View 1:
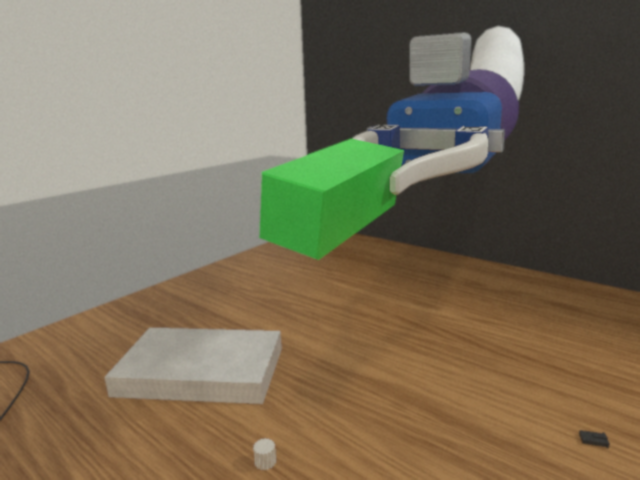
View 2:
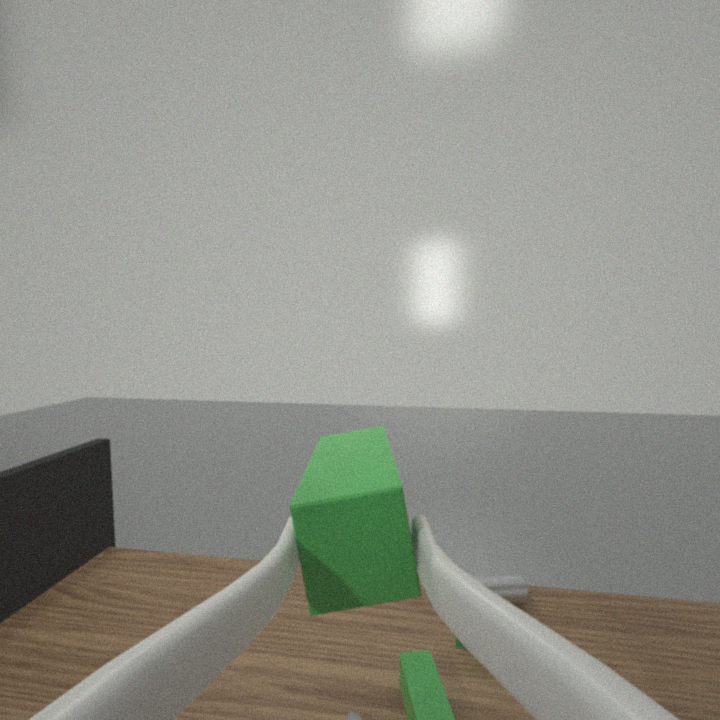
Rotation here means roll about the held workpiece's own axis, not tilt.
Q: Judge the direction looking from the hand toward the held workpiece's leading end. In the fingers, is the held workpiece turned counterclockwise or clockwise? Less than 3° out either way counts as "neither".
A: Counterclockwise
